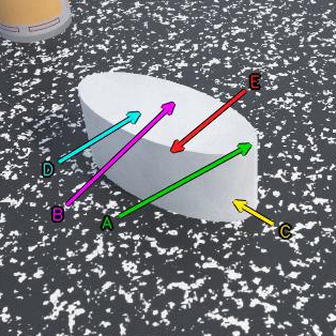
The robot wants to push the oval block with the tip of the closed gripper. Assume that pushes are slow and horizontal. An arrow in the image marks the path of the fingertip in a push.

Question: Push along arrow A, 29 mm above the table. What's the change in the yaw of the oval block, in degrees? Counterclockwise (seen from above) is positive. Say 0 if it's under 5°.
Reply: 29
